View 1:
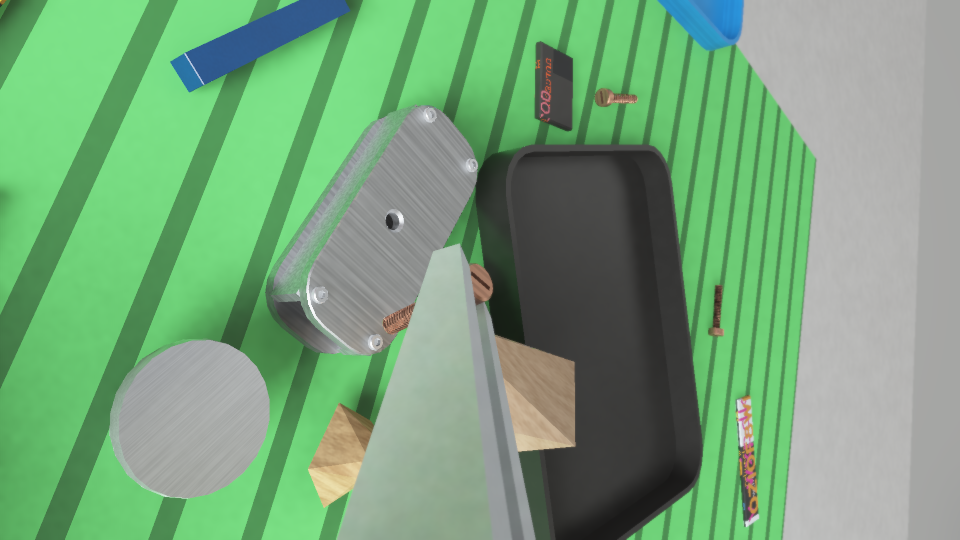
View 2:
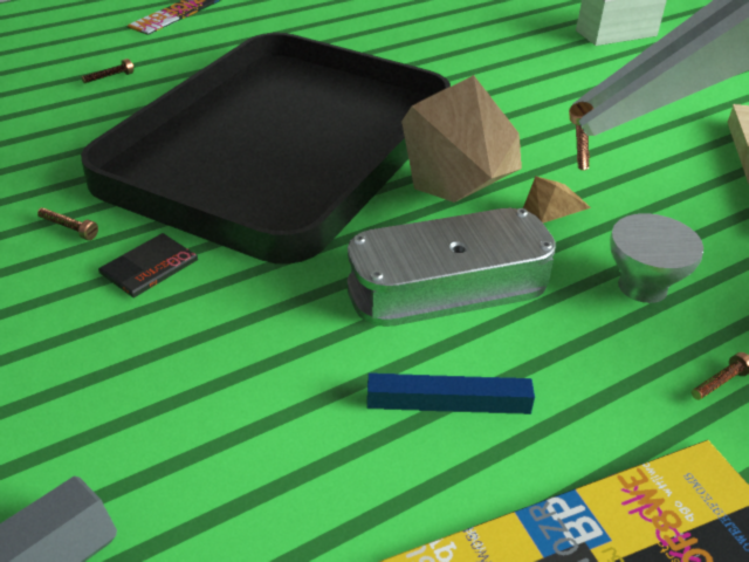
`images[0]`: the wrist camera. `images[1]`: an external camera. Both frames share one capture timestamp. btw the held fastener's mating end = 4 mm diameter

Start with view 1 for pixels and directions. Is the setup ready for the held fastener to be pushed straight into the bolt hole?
Not yet. Swing the held fastener's back end 18° toward the bottom of the picture and 7° to the near side, pivoting on its tip. Shift the held fastener 24 mm toward the top of the picture and 31 mm to the far side. Then slide it straight in.
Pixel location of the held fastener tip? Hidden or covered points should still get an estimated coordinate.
(389, 325)
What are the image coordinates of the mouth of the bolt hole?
(394, 220)
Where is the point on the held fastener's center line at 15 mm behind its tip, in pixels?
(440, 300)
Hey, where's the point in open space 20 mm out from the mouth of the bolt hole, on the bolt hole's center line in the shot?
(446, 212)
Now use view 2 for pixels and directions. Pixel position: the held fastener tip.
(583, 166)
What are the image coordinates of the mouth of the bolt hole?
(458, 247)
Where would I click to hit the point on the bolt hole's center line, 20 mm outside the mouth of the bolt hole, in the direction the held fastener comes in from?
(464, 200)
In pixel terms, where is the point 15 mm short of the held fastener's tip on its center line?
(582, 133)
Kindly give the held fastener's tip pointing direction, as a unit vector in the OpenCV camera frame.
[0.22, 0.59, 0.78]
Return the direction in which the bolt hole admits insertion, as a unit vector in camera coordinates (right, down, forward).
[-0.03, 0.76, 0.65]
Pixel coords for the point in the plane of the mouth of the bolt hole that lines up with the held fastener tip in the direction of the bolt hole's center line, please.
(566, 241)
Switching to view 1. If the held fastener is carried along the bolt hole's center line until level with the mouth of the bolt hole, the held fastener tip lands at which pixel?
(303, 326)
